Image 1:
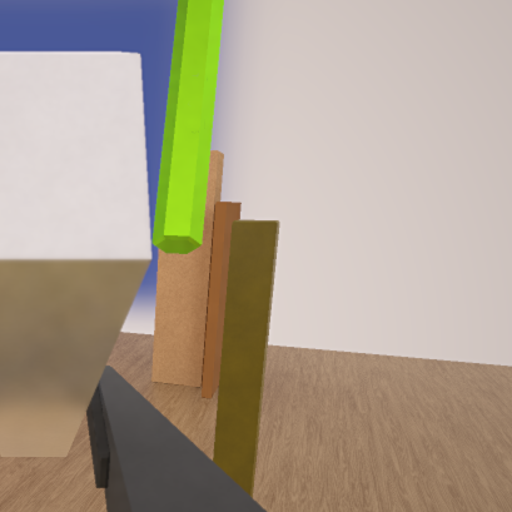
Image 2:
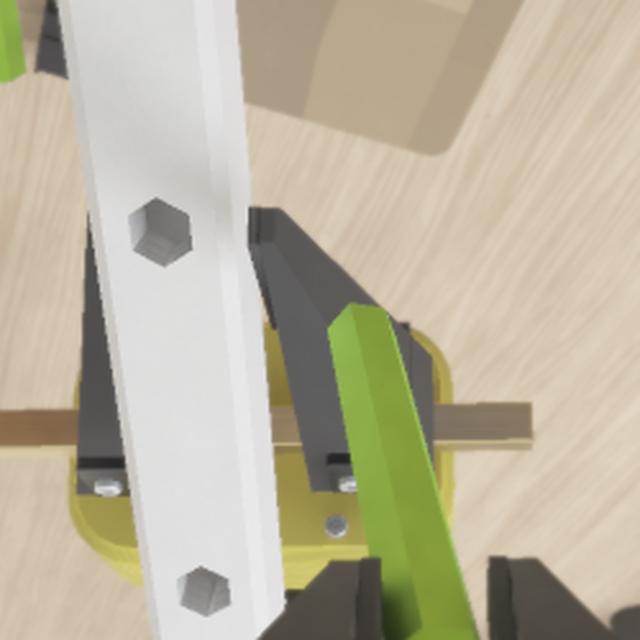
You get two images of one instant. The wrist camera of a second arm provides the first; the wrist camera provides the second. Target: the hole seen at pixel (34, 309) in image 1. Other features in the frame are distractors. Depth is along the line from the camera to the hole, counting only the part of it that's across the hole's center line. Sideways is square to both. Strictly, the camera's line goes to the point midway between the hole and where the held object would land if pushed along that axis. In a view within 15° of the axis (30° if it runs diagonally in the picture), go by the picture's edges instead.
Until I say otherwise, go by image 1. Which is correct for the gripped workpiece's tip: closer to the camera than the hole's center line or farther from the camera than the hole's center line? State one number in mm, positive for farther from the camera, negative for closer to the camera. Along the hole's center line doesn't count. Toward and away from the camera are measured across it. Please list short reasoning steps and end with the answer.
Image 1: tip at [176, 246], hole at [34, 309]
Image 2: tip at [361, 331], hole at [160, 233]
Let g be the gap along the axis, d the offset away from image 1's camera, and s the offset to the right in image 1
s ≈ 29.4 mm
In image 1 it looks 12.3 mm out along the axis: 0.94 g - 0.34 d + 0.04 s = 12.3
In image 2 it looks -4.6 mm out along the axis: 0.33 g - 0.81 d - 0.48 s = -4.6
Solving: g = 8.9 mm, d = -8.1 mm
Answer: -8.1

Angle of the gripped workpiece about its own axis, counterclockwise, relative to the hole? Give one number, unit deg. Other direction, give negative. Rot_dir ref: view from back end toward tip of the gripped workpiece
17

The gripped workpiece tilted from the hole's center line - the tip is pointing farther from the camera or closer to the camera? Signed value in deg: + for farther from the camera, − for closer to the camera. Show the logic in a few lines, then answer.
Tip at [176, 246]
50 mm back along its center line: [198, 26]
If it were straight, that would be at [162, 38]
The difference has a component of 11.5 px closer to the camera
At about 3.58 px/mm, that's 11.5 / 3.58 = 3.2 mm
Its back end leans asin(3.2 / 50) = 4° that way, so its tip points farther from the camera
Answer: 4

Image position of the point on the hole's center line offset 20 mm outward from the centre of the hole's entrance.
[34, 224]

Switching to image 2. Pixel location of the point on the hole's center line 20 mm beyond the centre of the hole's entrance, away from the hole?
[132, 276]

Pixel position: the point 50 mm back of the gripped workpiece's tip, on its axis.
[406, 525]

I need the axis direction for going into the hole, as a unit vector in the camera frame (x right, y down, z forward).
[0.01, -0.51, 0.86]

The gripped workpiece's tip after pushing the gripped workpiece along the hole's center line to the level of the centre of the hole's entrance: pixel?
[364, 310]

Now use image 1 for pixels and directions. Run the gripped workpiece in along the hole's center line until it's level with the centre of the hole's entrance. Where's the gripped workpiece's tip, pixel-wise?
[179, 288]

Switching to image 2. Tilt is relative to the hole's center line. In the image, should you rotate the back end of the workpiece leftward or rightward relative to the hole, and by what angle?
Leftward, 9°

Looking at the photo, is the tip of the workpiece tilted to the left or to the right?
To the left.
